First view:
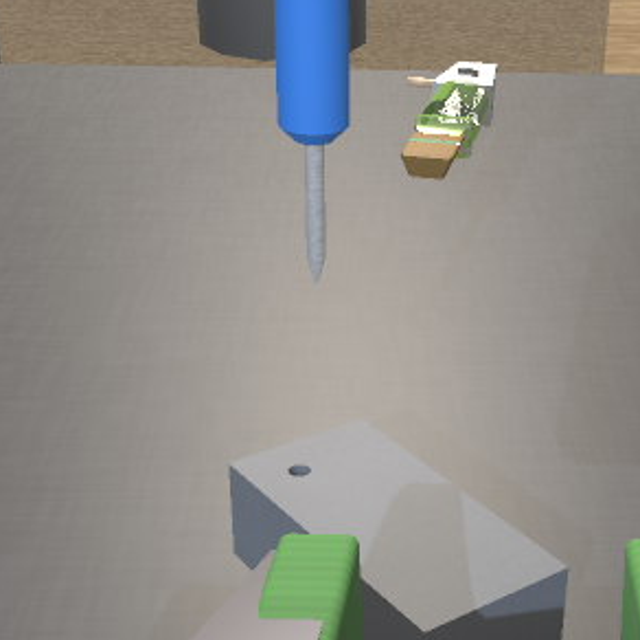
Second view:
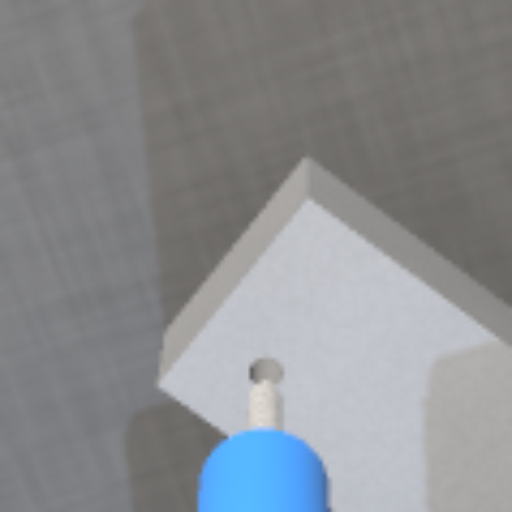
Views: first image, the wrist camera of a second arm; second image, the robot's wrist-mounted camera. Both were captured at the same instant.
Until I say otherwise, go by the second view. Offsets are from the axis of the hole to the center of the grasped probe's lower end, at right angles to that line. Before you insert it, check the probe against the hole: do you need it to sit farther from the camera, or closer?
Farther
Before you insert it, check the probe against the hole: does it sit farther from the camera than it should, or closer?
Closer
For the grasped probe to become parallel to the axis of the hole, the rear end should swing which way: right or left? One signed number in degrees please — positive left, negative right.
0
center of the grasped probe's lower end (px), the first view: (316, 283)
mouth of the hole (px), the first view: (299, 470)
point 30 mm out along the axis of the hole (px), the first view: (293, 270)
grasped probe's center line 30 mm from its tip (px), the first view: (312, 58)
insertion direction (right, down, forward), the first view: [-0.03, 0.86, 0.51]
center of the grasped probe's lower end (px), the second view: (265, 381)
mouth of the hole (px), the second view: (266, 373)
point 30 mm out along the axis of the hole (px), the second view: (265, 502)
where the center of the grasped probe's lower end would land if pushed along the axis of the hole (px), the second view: (266, 286)
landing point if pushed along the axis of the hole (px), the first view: (319, 441)
